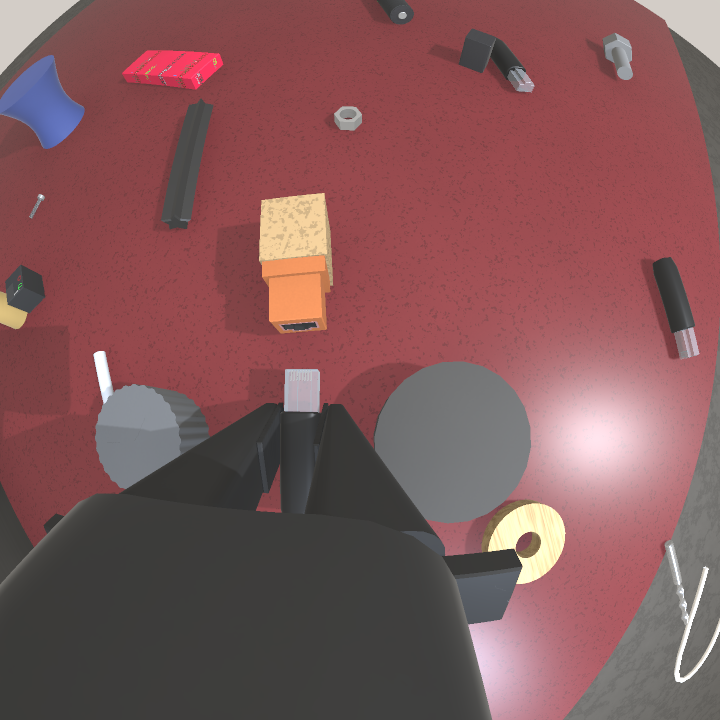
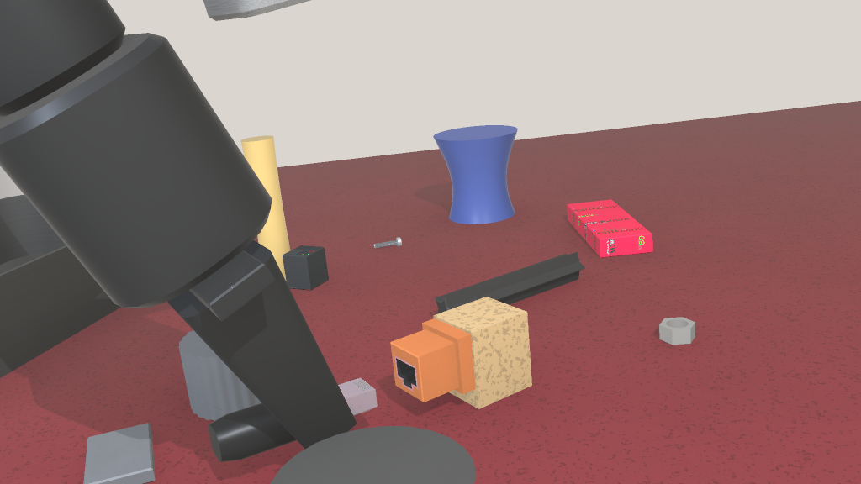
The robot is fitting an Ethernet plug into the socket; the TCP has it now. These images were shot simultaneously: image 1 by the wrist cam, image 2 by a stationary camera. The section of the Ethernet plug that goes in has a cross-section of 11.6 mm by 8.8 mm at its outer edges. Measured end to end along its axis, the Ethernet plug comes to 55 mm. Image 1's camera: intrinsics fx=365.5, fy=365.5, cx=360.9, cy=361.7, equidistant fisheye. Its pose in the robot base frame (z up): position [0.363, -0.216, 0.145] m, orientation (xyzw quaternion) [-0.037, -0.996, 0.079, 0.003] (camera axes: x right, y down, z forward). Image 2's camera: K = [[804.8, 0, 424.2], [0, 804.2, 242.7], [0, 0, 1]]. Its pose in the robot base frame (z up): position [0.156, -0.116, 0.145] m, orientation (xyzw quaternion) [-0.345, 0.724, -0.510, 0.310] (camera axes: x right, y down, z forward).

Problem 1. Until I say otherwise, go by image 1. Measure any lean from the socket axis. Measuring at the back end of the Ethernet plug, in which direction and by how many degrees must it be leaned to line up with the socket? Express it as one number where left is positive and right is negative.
-4.4°
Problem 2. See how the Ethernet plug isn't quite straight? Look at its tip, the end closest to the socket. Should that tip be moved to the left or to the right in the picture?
Left
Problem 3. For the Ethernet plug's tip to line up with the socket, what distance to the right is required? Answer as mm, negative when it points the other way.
-0.5
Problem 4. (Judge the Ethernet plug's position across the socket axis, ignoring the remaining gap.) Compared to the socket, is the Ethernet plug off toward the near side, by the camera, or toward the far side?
Toward the far side, 1.7 mm.
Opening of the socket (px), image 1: x=299, y=326
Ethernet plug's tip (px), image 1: x=302, y=370
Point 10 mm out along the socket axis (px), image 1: x=300, y=353
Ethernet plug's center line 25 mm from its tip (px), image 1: x=301, y=440
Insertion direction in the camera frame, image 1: [-0.07, -0.98, 0.16]
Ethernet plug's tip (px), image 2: x=369, y=391
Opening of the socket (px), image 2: x=406, y=372
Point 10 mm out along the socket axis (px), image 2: x=382, y=381
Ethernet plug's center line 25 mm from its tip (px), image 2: x=302, y=413
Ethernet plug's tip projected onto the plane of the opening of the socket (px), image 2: x=407, y=376
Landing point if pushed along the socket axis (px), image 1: x=301, y=327
